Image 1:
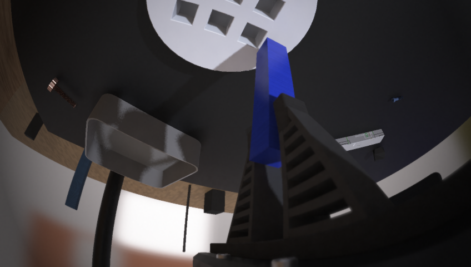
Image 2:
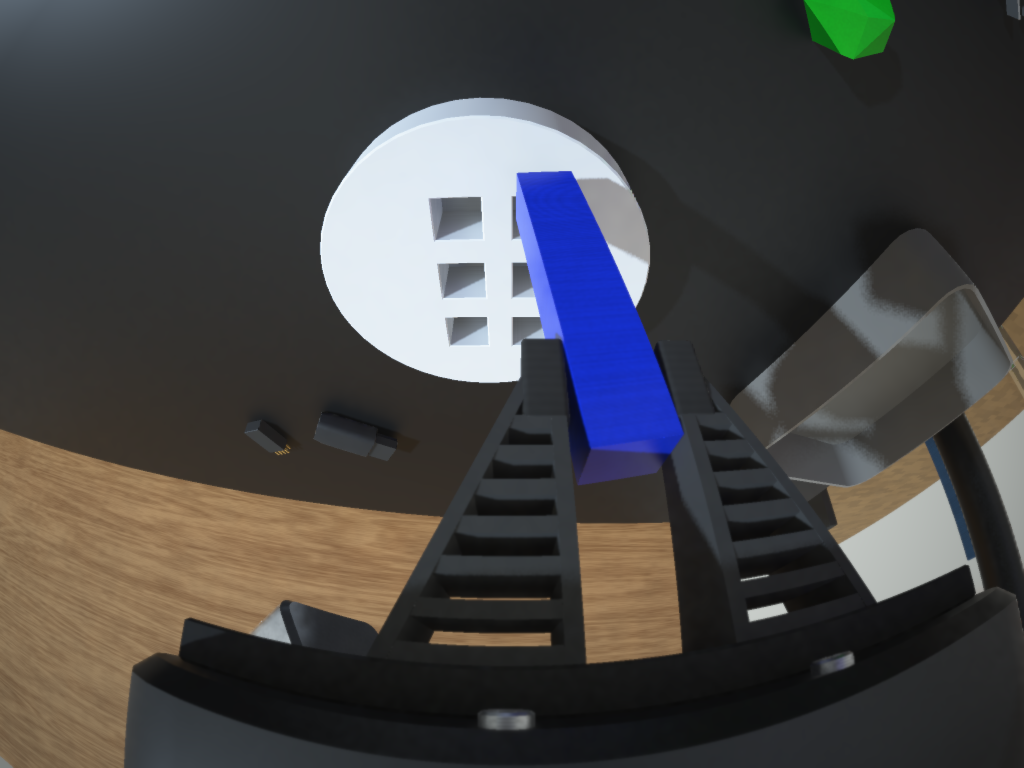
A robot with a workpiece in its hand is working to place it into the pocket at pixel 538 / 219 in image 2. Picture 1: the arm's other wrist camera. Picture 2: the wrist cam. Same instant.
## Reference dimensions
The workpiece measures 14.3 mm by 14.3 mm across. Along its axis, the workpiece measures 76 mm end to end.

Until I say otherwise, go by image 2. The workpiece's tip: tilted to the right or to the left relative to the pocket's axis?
Left

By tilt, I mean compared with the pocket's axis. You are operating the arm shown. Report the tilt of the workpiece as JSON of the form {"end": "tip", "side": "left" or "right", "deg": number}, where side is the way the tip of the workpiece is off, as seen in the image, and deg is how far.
{"end": "tip", "side": "left", "deg": 7}

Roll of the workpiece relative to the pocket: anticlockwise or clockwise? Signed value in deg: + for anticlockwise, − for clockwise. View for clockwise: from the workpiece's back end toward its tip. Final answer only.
0

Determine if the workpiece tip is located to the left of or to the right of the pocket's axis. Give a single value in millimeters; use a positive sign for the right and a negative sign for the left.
2.1

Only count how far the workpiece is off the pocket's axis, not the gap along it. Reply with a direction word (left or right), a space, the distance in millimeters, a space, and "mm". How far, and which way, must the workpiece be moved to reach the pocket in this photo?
left 2.1 mm

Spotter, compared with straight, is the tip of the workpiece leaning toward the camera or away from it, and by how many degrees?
Toward the camera, 5°

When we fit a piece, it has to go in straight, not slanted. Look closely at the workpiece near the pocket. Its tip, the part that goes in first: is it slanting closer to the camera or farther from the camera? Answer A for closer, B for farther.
A

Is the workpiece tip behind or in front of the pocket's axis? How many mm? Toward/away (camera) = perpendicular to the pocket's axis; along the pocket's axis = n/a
13.2 mm in front

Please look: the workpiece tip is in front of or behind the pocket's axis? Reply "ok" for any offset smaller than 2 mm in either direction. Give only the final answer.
In front
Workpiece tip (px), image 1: x=271, y=49
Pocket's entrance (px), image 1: x=252, y=36
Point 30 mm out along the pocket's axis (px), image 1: x=256, y=56
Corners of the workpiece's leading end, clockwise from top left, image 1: x=267, y=37, x=286, y=47, x=274, y=61, x=256, y=53
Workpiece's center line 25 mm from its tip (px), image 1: x=272, y=72
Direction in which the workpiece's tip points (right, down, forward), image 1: [0.11, -0.83, 0.54]
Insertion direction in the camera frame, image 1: [0.00, -0.79, 0.62]
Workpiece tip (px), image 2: x=542, y=194
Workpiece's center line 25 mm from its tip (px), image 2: x=563, y=251
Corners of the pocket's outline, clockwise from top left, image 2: x=513, y=197, x=564, y=198, x=561, y=240, x=513, y=239
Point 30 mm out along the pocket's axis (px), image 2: x=543, y=280
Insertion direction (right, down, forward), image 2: [0.00, -0.79, 0.62]
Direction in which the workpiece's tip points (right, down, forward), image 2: [-0.13, -0.82, 0.56]
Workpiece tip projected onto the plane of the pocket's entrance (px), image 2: x=541, y=179
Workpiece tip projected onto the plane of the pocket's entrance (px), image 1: x=269, y=44
